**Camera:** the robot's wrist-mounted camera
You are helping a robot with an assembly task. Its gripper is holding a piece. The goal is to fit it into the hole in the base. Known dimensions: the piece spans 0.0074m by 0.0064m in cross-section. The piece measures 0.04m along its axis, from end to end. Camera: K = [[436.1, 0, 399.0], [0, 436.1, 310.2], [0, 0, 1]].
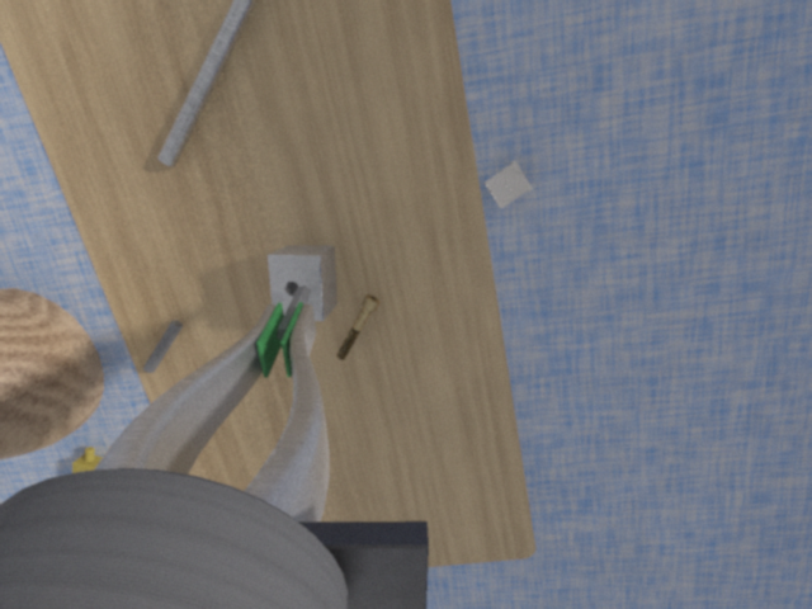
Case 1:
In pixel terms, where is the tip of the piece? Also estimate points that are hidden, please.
[303, 291]
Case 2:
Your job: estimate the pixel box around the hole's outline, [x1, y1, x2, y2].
[284, 281, 300, 296]
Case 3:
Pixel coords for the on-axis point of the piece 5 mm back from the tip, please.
[301, 296]
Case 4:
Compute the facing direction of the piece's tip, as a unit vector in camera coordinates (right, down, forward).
[0.00, -0.48, 0.88]
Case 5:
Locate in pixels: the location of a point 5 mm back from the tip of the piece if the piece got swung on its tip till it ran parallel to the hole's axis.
[300, 294]
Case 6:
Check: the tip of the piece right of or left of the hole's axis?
Right
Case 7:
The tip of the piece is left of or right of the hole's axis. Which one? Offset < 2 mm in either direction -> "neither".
Right
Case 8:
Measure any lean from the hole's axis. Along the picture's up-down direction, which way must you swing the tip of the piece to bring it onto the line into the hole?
Downward
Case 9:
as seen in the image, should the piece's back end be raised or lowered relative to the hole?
it should be raised.
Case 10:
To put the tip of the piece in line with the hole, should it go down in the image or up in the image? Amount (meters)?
0.0015 m down
